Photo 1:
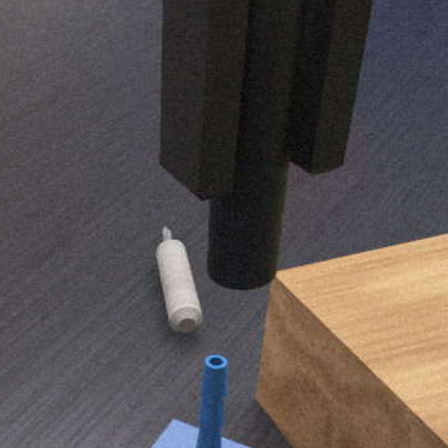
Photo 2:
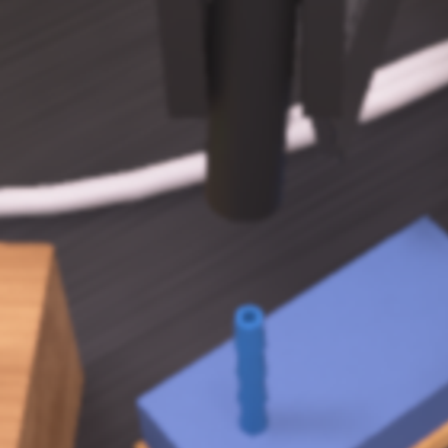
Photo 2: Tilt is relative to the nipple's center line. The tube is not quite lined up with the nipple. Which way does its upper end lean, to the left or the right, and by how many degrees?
To the right, 3.9°

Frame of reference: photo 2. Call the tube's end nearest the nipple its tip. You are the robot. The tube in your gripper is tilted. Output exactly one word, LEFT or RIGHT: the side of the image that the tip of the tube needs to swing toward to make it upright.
RIGHT

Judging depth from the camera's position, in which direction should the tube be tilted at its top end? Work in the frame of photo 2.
Toward the camera's position

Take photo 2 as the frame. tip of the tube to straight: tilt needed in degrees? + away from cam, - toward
+3.4°

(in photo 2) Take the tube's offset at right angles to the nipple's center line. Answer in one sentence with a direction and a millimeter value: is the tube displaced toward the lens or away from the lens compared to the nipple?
It is displaced 4.0 mm away from the lens.

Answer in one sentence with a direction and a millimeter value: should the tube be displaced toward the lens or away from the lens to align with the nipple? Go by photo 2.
It should be displaced 4.0 mm toward the lens.
